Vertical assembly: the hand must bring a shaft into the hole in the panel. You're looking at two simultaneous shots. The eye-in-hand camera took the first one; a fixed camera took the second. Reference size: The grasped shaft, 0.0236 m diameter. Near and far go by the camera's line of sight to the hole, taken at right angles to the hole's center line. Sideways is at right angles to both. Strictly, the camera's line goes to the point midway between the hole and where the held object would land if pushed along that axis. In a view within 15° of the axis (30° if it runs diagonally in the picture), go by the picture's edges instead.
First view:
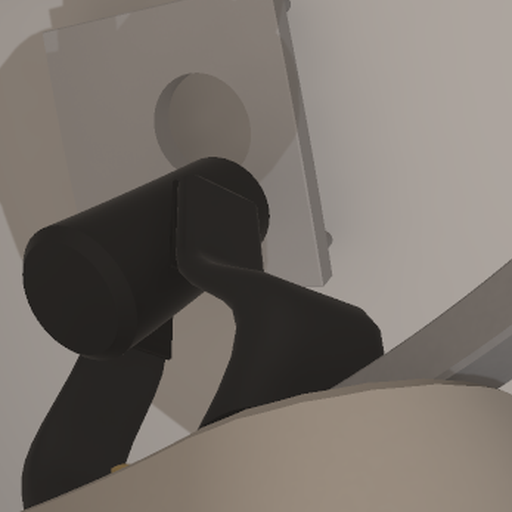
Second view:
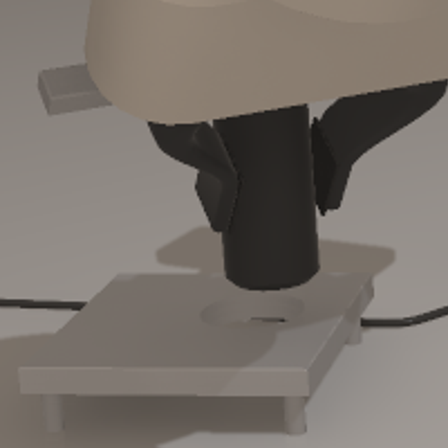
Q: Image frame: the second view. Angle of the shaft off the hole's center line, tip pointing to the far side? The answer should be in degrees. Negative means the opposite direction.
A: -1
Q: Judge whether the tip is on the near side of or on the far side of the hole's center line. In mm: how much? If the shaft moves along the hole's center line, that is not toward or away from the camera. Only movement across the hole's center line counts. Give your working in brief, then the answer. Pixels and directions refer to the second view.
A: The second view: tip at (273, 278), hole at (252, 310)
The first view: tip at (223, 206), hole at (200, 128)
Let g be the gap along the axis, d the offset away from the second view's camera, and s the offset to the right in the second view
s ≈ 5.9 mm
In the second view it looks 7.2 mm out along the axis: 0.95 g + 0.31 d = 7.2
In the first view it looks 17.9 mm across the axis (down is positive): -1.0 d - 0.04 s = 17.9
Solving: g = 13.5 mm, d = -18.1 mm
Answer: near side, 18.1 mm
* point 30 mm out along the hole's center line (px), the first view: (124, 158)
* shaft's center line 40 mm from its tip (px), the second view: (260, 120)
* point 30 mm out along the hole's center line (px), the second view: (242, 197)
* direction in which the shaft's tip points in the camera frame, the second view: [0.07, 0.98, 0.17]
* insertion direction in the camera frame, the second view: [0.08, 0.98, 0.18]
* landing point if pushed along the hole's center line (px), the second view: (277, 331)
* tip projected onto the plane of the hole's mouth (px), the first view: (251, 188)
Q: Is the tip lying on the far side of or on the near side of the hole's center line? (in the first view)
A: near side
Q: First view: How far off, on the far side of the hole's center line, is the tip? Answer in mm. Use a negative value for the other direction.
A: -4.6
